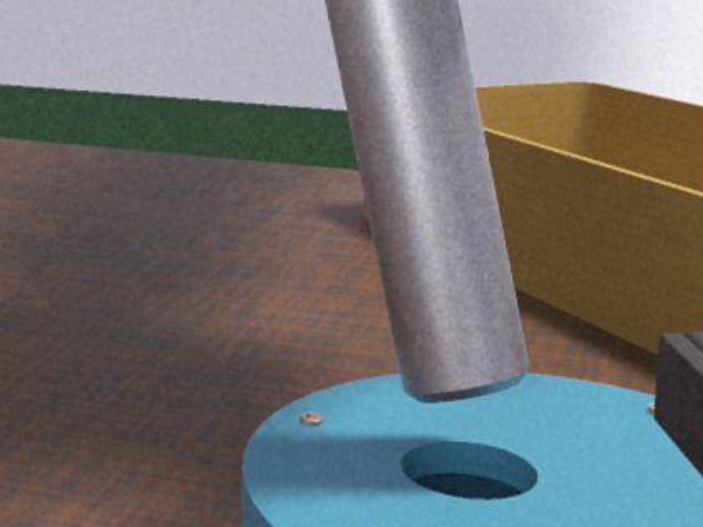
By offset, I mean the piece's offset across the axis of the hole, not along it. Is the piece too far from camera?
Yes
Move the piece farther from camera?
No
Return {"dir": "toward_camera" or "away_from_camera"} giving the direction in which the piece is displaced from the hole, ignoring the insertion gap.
{"dir": "away_from_camera"}
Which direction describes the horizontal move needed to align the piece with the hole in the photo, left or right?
Right
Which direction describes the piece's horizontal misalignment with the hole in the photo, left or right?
Left
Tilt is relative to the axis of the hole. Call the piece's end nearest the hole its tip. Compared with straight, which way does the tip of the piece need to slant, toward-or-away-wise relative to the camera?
Away from the camera
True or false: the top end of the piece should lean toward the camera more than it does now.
True
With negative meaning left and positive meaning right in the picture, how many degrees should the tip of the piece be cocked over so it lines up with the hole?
-16°
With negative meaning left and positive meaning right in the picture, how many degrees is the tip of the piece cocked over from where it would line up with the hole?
16°
